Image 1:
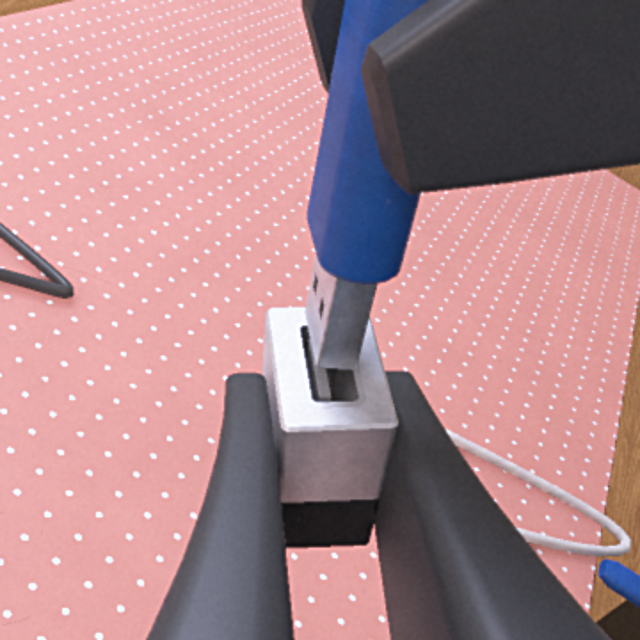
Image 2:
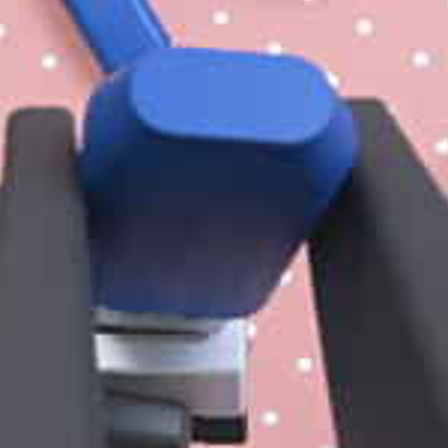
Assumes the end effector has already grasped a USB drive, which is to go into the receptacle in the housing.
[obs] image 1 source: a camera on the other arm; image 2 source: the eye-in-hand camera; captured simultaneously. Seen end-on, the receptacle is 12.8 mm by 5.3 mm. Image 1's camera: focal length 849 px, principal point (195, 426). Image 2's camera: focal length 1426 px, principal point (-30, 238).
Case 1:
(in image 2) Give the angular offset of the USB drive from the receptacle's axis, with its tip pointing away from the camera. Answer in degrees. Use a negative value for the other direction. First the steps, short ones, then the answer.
Tip at (159, 306)
30 mm back along its center line: (195, 200)
If it were straight, that would be at (131, 157)
The difference has a component of 51.6 px nearer to the camera
At about 11.76 px/mm, that's 51.6 / 11.76 = 4.4 mm
Its tail end leans asin(4.4 / 30) = 8° that way, so its tip points further from the camera
Final answer: 8

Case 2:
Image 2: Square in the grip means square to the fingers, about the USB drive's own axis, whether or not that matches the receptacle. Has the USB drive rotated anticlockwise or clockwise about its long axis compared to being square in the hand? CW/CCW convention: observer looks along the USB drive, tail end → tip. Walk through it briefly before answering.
Across its tip, its midline runs from (96, 301) to (223, 312)
Square in the fingers, that would run from (95, 308) to (223, 305)
So it's rolled about 7° clockwise
Final answer: Clockwise

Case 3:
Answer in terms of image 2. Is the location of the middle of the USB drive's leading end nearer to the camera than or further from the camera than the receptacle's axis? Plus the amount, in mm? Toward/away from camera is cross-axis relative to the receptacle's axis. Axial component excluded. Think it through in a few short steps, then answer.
Image 2: tip at (159, 306), receptacle at (137, 309)
Image 1: tip at (328, 340), receptacle at (328, 361)
Let g be the gap along the axis, d the offset away from image 2's camera, and s the offset to the right in image 2
s ≈ 2.1 mm
In image 2 it looks -0.2 mm out along the axis: 0.39 g + 0.92 d - 0.02 s = -0.2
In image 1 it looks 2.5 mm out along the axis: 0.73 g - 0.3 d + 0.62 s = 2.5
Solving: g = 1.3 mm, d = -0.7 mm
Final answer: Nearer, 0.7 mm

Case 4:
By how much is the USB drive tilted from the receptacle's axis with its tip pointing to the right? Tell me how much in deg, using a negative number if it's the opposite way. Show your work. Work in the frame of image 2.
Tip at (159, 306)
30 mm back along its center line: (195, 200)
If it were straight, that would be at (131, 157)
The difference has a component of 53.5 px to the right
At about 13.39 px/mm, that's 53.5 / 13.39 = 4.0 mm
Its tail end leans asin(4.0 / 30) = 8° that way, so its tip points to the left
Final answer: -8

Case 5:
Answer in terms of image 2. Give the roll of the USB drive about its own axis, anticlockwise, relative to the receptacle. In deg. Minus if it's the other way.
-2
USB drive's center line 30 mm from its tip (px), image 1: (389, 69)
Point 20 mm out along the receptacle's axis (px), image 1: (348, 212)
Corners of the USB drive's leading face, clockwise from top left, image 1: (303, 311), (340, 314), (356, 371), (316, 368)
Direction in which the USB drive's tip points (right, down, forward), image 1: [-0.09, 0.78, 0.62]
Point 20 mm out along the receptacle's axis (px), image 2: (117, 218)
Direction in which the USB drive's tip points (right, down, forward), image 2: [0.04, 0.31, 0.95]
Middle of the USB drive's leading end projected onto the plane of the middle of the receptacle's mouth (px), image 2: (160, 312)
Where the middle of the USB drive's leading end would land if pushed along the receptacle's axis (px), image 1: (327, 348)
